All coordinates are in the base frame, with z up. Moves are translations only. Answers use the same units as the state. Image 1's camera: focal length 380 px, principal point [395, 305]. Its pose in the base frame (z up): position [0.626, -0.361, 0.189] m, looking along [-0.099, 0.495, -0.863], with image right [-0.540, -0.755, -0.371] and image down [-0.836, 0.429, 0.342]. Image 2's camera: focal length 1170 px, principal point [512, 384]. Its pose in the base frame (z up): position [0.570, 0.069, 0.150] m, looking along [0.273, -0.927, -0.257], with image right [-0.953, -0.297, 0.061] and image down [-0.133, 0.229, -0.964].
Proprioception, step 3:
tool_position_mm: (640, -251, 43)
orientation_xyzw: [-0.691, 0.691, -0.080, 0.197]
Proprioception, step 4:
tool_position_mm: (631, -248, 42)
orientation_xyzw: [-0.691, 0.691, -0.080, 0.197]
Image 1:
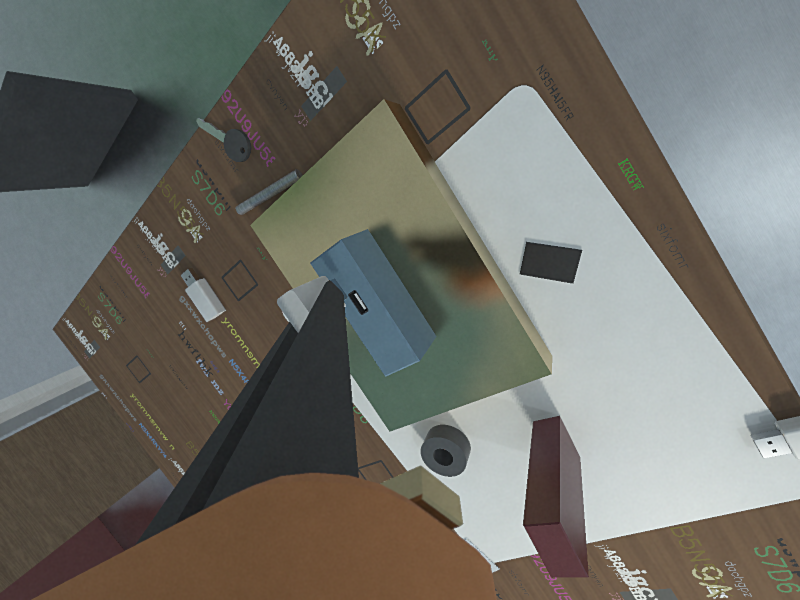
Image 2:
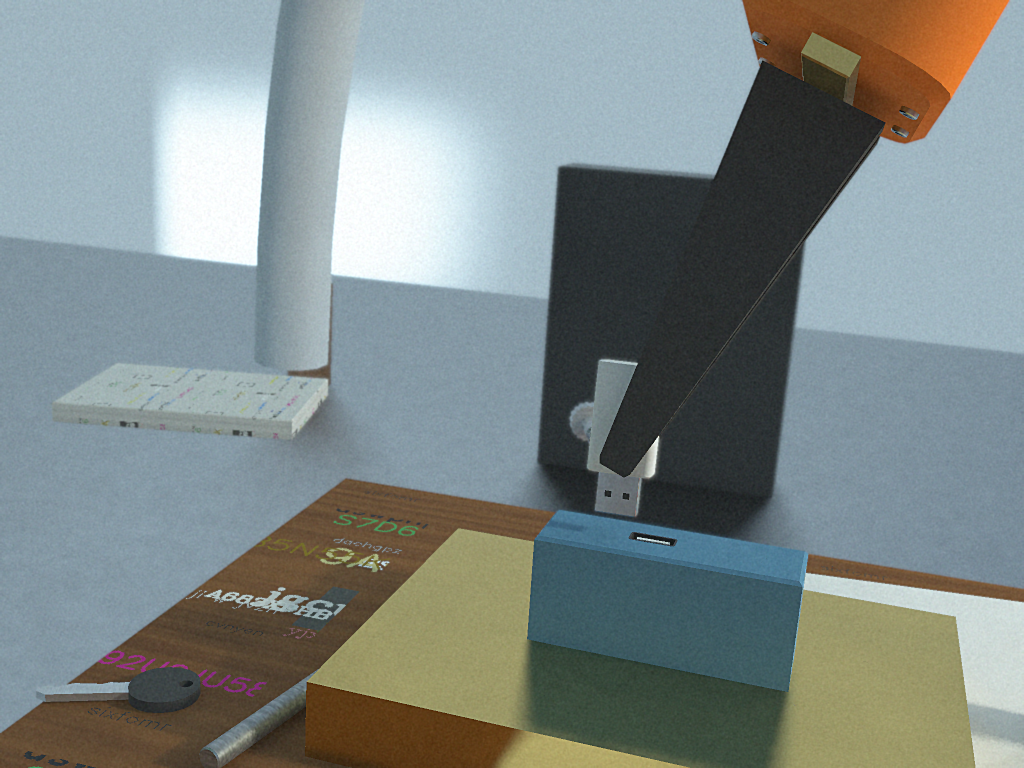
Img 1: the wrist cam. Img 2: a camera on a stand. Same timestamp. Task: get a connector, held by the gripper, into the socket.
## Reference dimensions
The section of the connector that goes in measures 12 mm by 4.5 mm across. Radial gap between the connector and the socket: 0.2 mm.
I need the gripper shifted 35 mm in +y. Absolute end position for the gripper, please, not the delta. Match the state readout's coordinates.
(631, -213, 42)

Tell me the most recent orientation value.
[-0.691, 0.691, -0.080, 0.197]

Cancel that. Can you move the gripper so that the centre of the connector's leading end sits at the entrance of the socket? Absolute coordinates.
(620, -249, 35)

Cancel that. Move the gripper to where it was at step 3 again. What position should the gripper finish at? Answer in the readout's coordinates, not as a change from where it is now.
(640, -251, 43)
